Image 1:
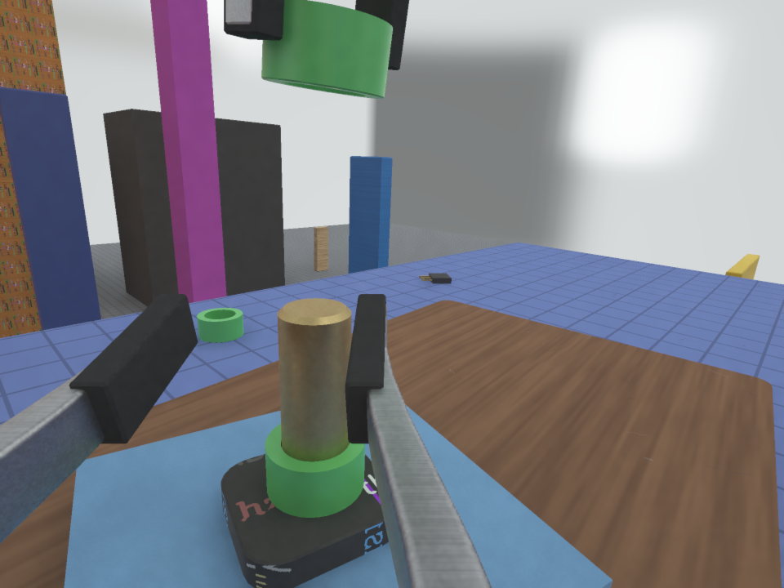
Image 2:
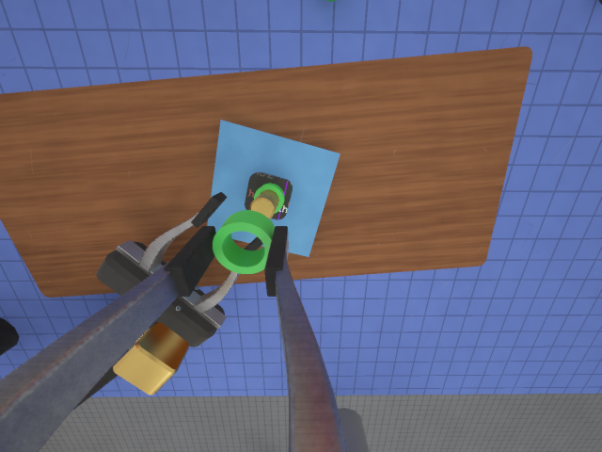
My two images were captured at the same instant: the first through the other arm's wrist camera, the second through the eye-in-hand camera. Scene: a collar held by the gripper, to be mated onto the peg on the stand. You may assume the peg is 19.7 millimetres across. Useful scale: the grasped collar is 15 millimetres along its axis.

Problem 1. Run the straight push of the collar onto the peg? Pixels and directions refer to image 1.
No. Tilt the collar's rear end 5 deg left and 6 deg to the far side, pivoting on its leading end. Shift the collar 0.25 cm left and 0.19 cm to the near side. Then guide it straight on.
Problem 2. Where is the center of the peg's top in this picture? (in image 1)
(315, 307)
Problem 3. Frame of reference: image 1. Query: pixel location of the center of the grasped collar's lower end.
(324, 89)
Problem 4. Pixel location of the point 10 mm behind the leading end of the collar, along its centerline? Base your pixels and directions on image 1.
(327, 42)
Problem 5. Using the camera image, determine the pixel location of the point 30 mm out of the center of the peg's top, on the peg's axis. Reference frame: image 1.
(314, 192)
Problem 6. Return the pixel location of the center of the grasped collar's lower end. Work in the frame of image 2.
(250, 234)
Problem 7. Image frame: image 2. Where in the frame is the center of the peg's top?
(261, 210)
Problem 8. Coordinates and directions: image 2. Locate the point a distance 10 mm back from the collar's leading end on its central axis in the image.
(245, 244)
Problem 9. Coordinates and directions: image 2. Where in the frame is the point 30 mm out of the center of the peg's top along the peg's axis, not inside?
(253, 221)
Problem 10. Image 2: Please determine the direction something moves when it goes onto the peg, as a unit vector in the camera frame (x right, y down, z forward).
[-0.01, -0.32, 0.95]
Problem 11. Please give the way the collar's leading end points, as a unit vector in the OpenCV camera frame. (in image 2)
[-0.01, -0.44, 0.90]
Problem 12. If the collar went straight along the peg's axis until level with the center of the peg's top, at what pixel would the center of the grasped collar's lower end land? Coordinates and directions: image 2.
(265, 210)
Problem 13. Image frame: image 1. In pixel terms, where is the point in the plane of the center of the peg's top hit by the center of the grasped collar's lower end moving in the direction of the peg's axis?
(324, 305)
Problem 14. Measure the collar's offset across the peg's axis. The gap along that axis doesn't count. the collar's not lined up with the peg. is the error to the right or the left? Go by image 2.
to the right
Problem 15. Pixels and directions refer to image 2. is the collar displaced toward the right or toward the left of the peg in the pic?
toward the right
